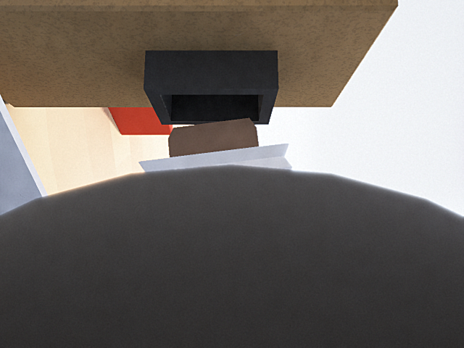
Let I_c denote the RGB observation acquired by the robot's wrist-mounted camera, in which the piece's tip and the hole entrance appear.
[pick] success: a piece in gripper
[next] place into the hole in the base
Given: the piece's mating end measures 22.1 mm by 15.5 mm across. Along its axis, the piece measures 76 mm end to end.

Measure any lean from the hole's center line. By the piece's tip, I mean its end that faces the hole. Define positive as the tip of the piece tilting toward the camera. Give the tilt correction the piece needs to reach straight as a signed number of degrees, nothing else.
-2
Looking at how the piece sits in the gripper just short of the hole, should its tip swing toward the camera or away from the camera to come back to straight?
Its tip should swing 2° away from the camera.
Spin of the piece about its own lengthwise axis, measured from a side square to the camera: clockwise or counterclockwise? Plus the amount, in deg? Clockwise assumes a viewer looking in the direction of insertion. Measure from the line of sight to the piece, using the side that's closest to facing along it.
4° counterclockwise
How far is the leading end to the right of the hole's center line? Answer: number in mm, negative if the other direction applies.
0
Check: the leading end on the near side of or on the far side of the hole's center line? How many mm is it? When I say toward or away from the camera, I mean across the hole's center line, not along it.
3 mm to the far side
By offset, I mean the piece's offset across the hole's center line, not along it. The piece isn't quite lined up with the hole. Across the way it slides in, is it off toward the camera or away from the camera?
away
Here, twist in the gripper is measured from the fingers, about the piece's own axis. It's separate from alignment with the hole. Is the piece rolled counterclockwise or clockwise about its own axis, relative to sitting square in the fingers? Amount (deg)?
3° counterclockwise
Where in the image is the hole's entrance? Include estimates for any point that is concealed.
(213, 108)
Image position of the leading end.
(214, 130)
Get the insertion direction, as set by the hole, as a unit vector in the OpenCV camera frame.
[0.00, -0.98, 0.21]
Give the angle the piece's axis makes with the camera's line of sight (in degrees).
73
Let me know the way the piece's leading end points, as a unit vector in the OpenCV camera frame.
[-0.11, -0.98, 0.17]
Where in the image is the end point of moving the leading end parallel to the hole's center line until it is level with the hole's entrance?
(214, 113)
